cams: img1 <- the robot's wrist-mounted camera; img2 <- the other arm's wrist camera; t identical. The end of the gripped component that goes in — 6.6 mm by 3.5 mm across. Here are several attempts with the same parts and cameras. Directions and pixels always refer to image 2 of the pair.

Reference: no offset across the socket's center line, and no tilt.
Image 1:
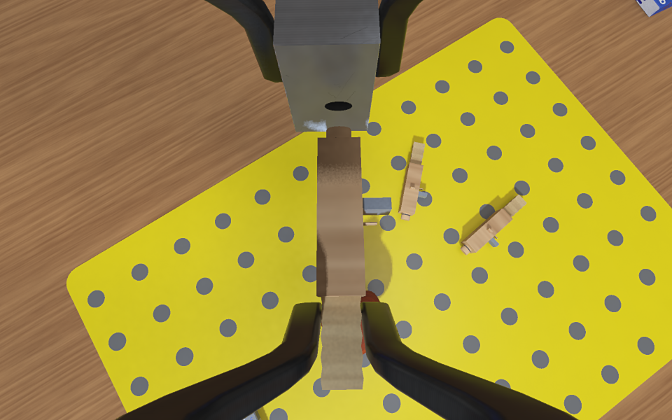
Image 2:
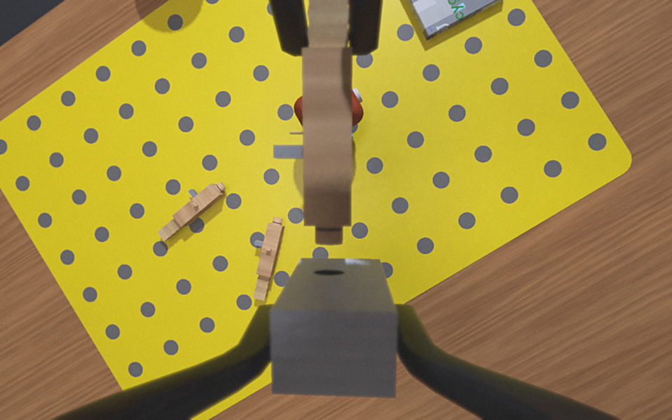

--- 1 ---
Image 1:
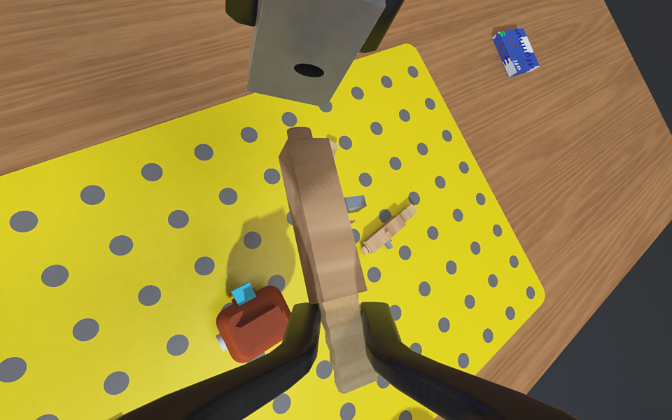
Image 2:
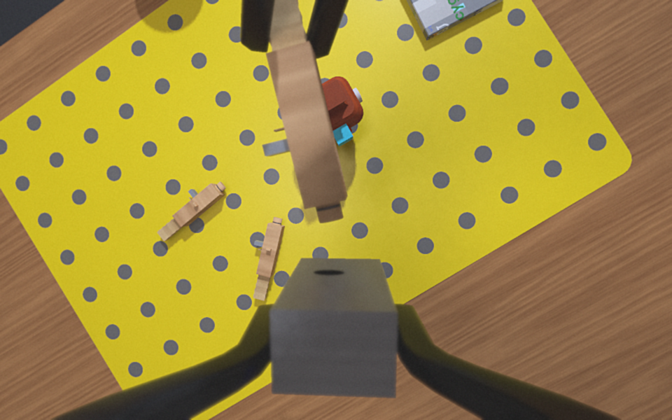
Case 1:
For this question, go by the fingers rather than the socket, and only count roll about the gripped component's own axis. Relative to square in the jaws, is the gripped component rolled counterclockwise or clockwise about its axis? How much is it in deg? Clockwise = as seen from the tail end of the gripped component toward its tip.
24.4° clockwise
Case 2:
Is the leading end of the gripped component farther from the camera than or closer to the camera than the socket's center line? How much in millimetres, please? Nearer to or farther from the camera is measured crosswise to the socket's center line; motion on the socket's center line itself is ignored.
8.8 mm farther
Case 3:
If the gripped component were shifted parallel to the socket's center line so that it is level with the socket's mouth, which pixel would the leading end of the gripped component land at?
(331, 262)

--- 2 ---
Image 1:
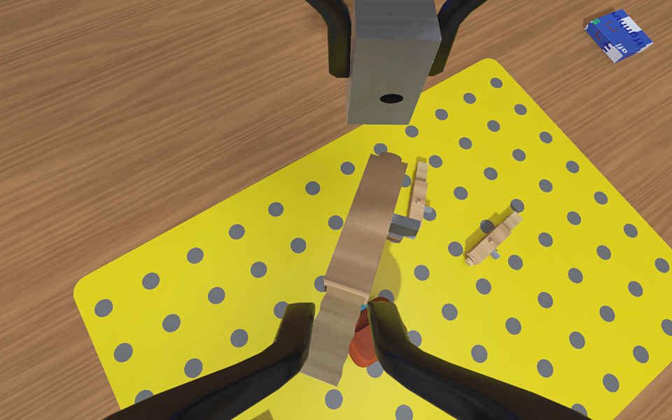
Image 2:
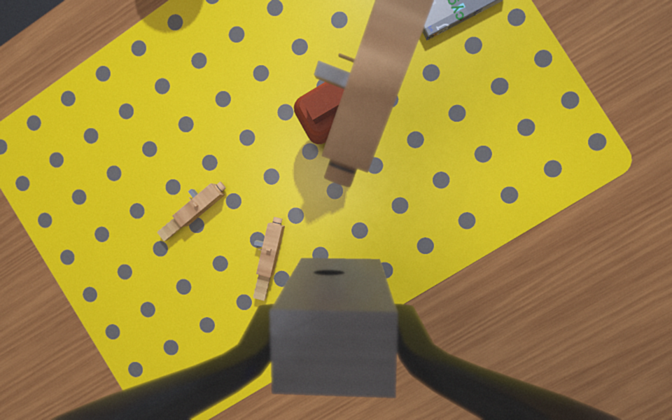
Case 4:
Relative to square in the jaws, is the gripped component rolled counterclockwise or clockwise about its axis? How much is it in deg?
1.3° clockwise
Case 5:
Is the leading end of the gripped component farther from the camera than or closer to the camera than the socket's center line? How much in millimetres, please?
0.1 mm closer
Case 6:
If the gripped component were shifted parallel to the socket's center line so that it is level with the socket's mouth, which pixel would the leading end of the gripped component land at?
(336, 272)

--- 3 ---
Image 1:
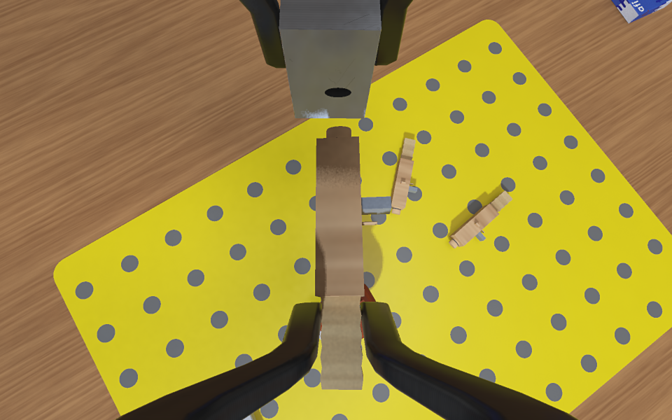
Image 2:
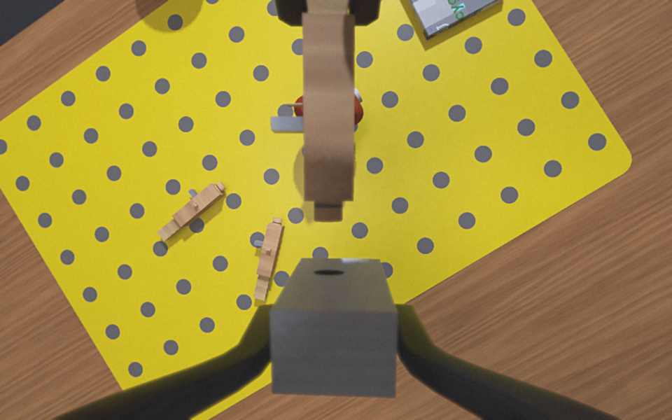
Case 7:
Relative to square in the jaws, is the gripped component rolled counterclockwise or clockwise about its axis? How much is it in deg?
3.8° counterclockwise
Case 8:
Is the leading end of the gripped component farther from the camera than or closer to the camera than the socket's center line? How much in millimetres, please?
1.9 mm closer
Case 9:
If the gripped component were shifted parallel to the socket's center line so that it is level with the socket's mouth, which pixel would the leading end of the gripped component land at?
(328, 275)
